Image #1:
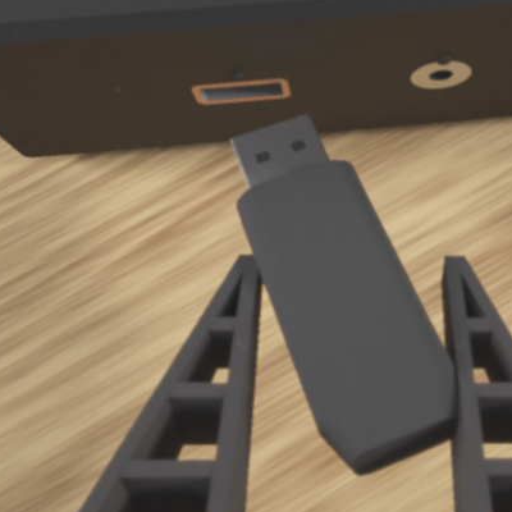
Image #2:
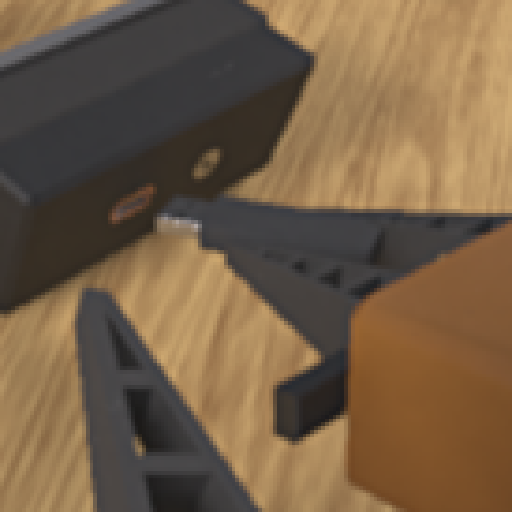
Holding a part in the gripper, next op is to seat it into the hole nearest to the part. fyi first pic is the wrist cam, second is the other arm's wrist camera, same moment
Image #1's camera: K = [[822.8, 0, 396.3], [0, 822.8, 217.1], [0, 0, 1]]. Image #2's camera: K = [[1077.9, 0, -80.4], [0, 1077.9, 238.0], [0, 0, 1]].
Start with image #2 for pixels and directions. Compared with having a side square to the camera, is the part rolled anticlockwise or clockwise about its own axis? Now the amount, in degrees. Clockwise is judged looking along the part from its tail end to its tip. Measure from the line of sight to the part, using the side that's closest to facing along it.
Can't tell exactly from this view: somewhere between 7.0 deg anticlockwise and 45.0 deg anticlockwise. I'd look again from closer, or from another side.
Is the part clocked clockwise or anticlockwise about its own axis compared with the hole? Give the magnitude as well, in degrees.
clockwise, 1.1 deg
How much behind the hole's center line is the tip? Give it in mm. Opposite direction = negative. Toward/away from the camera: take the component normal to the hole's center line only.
2
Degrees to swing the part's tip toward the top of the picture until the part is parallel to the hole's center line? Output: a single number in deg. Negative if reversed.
27.2
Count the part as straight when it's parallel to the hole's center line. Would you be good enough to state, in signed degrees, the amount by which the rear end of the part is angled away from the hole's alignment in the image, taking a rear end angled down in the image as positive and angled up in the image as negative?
-27.2°
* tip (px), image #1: [271, 135]
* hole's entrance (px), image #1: [241, 91]
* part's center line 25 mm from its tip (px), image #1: [327, 263]
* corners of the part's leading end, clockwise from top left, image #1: [229, 137], [307, 112], [311, 133], [235, 158]
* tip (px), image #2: [165, 213]
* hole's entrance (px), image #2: [132, 204]
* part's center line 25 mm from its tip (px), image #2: [260, 230]
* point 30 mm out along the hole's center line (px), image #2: [218, 276]
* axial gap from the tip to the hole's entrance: 8 mm
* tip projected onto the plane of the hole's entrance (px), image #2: [143, 195]
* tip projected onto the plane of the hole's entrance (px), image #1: [268, 86]
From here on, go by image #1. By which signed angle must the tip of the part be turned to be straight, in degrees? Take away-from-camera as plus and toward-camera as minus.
-24.1°
